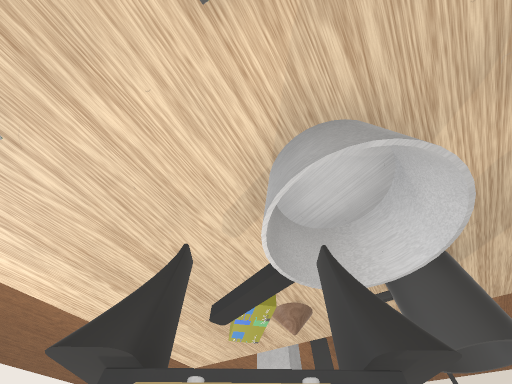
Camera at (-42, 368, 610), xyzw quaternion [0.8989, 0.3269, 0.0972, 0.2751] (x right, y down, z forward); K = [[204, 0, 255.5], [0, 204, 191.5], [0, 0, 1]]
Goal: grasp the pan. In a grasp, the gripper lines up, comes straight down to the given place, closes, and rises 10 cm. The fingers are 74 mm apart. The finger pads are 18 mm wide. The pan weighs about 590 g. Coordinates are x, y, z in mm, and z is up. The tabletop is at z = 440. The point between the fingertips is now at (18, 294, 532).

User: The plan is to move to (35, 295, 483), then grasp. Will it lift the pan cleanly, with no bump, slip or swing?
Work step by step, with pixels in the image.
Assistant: Open fingertips: (226, 212) and (319, 213)
Their height above the table: 43 mm
Way in: clear.
The fingers overlap it by 26 mm from their tips.
Width at the pads: 6 mm
Once gripped, the pads press on it head-on.
Weight: about 590 g
Center of mass: (333, 204), 60 mm horizontally from the middle of where it's gripped
The pads can hold that.
Answer: Yes.
